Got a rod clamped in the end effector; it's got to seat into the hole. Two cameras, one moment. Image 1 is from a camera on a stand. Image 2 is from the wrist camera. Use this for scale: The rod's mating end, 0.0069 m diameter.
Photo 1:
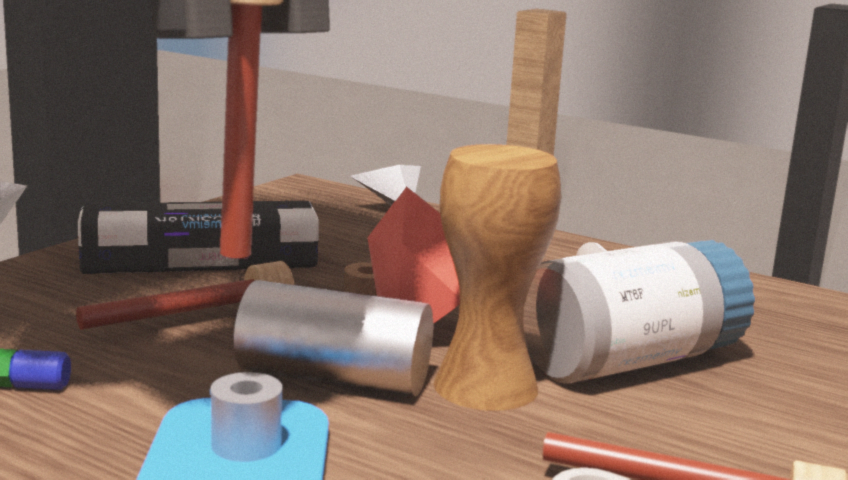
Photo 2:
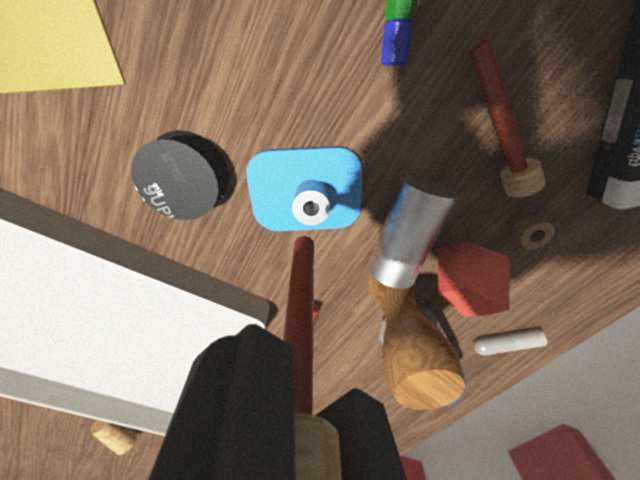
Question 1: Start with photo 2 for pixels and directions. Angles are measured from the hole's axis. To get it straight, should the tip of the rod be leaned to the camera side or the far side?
Lean it 2° to the far side.
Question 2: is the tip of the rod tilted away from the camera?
no
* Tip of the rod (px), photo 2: (304, 244)
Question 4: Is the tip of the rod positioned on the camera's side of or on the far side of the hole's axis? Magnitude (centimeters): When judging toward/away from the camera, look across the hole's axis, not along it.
0.22 cm to the camera's side
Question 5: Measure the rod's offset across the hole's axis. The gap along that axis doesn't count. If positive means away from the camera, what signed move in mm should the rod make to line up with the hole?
+2.2 mm
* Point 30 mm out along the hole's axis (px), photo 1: (247, 269)
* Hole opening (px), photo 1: (246, 387)
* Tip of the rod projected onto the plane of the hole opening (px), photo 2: (307, 203)
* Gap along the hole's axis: 3.45 cm
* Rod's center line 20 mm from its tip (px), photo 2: (301, 284)
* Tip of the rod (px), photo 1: (235, 252)
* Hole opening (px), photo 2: (311, 208)
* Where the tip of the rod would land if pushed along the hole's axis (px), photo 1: (235, 390)
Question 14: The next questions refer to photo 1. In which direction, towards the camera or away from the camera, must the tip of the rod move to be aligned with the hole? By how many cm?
0.13 cm away
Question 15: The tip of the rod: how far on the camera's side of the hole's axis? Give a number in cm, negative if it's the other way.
0.13
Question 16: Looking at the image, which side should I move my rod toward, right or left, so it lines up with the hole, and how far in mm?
Right, 2.6 mm
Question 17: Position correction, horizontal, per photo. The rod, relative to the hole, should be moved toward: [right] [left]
Right
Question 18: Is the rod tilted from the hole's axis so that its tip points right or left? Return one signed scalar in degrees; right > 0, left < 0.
-2
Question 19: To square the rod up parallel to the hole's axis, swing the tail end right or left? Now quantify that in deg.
2° left
